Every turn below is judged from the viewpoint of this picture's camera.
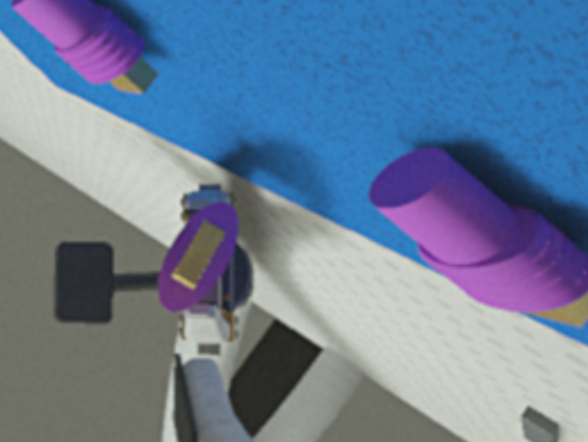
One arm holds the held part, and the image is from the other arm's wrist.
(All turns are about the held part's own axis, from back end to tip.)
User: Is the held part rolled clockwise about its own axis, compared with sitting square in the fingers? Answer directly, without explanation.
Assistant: Yes
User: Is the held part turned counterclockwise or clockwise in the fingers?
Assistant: Clockwise
